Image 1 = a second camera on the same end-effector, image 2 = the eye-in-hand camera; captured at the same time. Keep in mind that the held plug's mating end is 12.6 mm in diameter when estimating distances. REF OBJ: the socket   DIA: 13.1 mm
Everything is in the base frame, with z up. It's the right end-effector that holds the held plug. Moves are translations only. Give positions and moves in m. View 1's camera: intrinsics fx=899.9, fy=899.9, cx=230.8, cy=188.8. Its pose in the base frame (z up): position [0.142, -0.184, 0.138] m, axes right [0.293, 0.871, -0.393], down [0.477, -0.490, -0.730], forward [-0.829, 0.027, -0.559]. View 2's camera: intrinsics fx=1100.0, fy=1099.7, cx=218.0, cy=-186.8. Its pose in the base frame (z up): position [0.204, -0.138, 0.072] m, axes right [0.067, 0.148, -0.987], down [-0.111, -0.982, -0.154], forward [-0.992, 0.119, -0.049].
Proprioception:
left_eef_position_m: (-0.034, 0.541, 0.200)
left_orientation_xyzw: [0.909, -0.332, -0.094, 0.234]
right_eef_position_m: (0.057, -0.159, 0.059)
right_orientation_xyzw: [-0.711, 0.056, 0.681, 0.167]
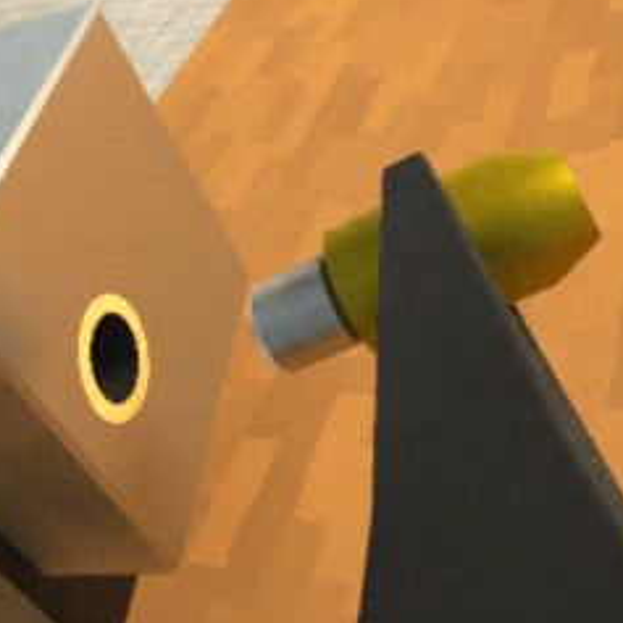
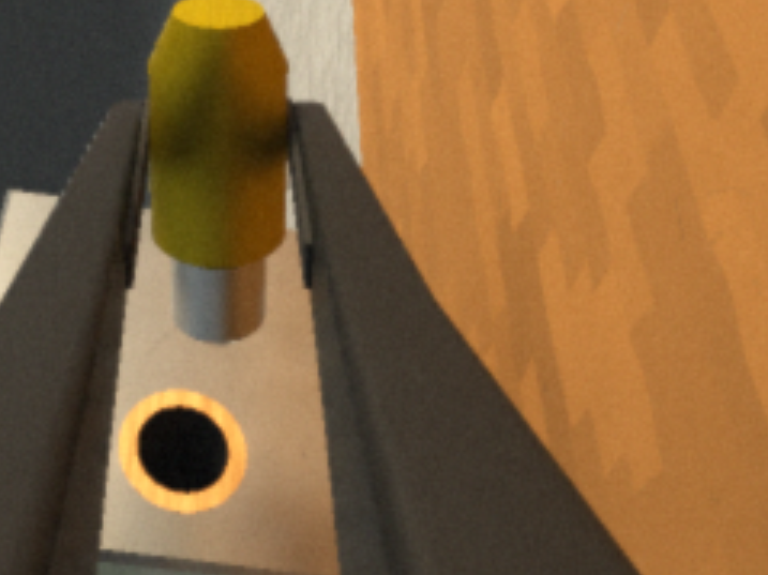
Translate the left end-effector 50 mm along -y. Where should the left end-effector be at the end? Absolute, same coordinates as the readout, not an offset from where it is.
(-0.034, 0.491, 0.200)
